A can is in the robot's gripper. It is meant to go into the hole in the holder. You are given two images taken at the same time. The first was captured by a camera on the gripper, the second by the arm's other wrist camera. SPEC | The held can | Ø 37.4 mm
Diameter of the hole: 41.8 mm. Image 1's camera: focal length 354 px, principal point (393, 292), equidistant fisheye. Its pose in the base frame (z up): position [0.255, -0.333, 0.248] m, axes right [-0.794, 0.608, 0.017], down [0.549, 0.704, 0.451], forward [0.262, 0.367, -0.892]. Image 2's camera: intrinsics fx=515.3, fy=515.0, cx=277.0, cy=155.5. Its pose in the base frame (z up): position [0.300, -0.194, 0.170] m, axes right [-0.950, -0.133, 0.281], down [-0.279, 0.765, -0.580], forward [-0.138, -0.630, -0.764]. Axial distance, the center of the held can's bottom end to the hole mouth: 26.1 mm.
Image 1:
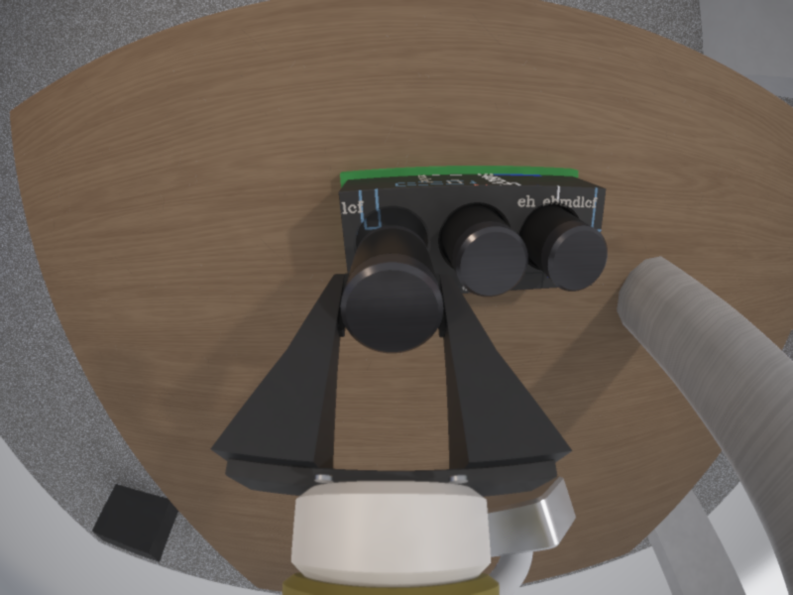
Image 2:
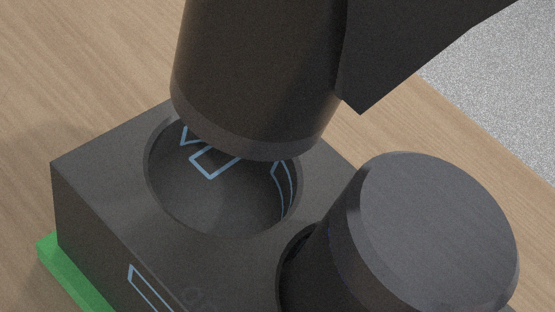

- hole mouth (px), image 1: (392, 243)
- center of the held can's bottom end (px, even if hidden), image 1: (392, 260)
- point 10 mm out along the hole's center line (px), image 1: (392, 249)
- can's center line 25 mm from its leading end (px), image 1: (392, 279)
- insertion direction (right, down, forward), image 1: [-0.02, -0.45, 0.89]
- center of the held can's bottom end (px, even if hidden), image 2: (248, 103)
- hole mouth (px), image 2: (226, 166)
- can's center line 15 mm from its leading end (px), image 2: (266, 55)
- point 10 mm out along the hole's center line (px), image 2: (234, 144)
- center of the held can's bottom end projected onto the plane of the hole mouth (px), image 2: (225, 165)
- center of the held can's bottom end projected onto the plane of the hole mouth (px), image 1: (391, 243)

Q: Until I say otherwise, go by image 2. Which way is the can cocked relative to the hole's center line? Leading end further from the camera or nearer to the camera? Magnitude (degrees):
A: nearer, 2°

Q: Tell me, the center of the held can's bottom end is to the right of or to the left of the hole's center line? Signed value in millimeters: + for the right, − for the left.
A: -0.2
